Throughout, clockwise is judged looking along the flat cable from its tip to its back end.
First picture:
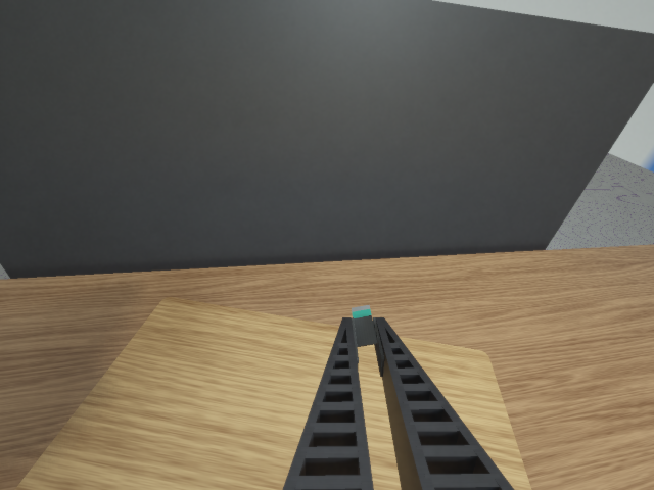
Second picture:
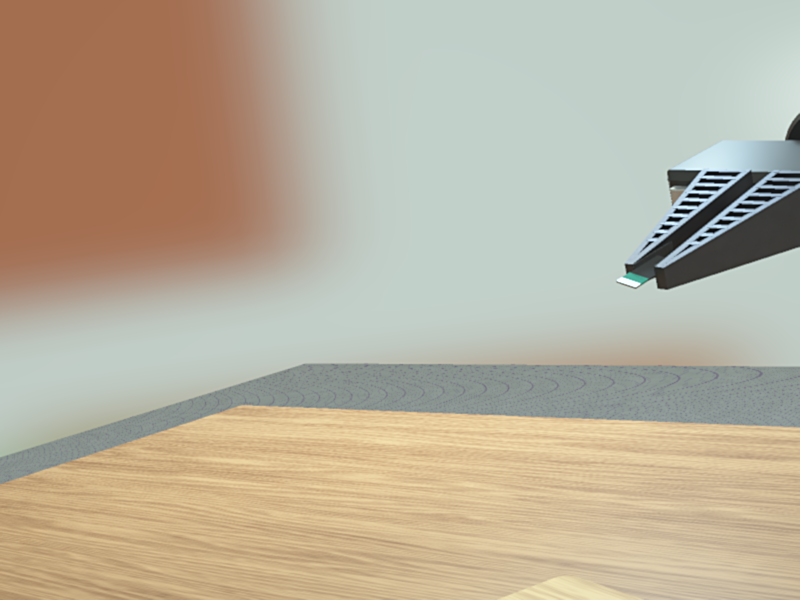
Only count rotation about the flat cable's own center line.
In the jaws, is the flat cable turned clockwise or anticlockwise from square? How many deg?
11.8° clockwise
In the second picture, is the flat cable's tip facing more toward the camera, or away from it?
toward
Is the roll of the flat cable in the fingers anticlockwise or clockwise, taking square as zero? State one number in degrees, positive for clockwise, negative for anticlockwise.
11.8
